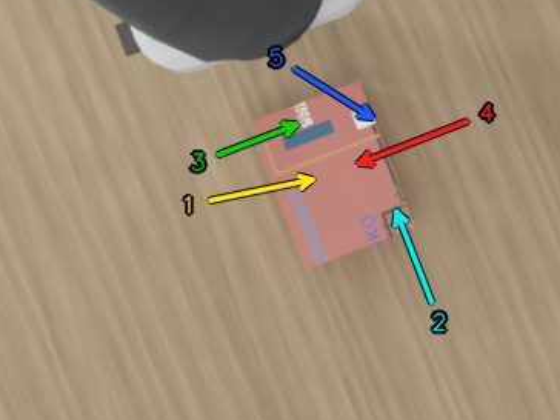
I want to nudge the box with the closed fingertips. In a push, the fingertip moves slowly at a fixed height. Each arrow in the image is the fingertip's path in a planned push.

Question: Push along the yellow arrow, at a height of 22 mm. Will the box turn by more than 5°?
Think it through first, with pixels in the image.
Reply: The push goes from [210, 200] to [312, 179].
In the image, it goes mostly right.
The center of mass is at [333, 173].
The push's line passes through the center of mass.
Pushing right, through the center of mass, slides it with almost no turn.
Answer: No.
